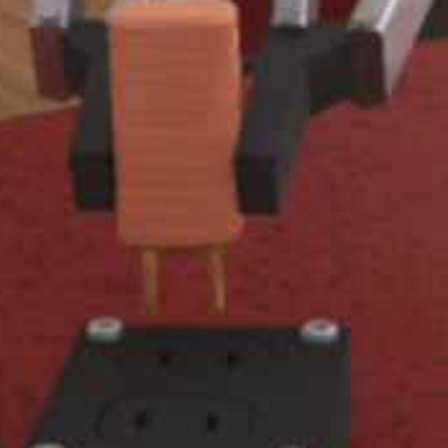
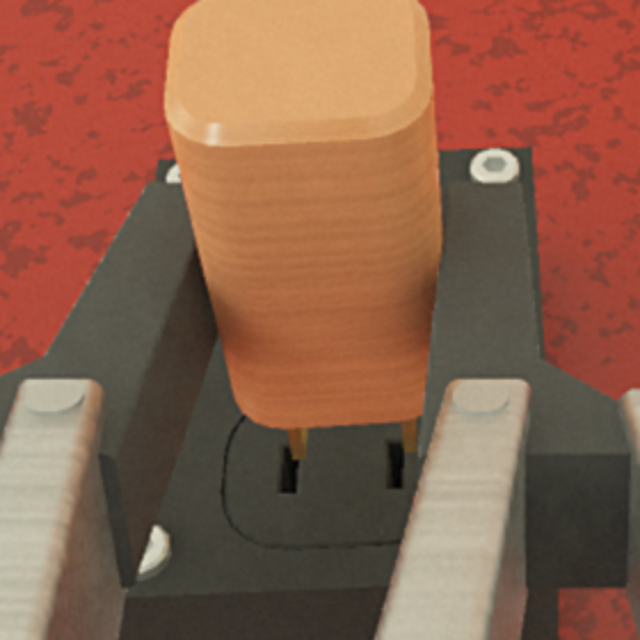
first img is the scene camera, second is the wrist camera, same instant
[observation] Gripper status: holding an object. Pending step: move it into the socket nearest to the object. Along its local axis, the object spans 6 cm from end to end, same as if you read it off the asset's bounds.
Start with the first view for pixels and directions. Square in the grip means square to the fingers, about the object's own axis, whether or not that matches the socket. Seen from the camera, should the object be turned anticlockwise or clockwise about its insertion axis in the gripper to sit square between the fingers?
Clockwise

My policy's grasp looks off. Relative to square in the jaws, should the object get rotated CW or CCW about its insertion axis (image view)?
CW

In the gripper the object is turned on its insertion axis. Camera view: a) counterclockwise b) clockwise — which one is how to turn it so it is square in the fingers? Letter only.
b

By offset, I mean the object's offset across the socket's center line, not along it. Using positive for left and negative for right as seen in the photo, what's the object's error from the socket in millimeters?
+2 mm

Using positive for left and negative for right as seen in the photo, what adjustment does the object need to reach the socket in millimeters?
-2 mm

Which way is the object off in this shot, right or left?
It's off to the left.

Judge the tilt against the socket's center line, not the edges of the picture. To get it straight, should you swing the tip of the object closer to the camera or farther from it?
farther

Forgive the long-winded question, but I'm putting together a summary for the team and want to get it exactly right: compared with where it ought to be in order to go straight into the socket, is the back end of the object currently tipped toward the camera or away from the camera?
Away

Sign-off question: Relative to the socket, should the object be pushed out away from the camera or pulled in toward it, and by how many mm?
In toward the camera, 2 mm
